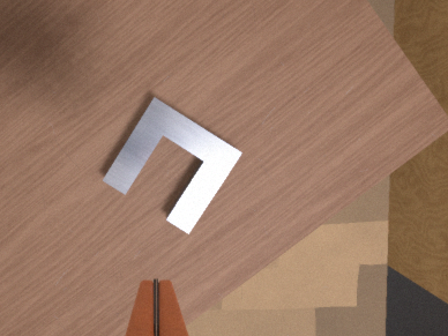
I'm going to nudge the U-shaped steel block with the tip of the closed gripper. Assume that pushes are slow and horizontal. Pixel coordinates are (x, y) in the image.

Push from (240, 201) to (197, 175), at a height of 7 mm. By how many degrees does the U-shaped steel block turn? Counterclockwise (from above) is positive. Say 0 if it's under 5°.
0
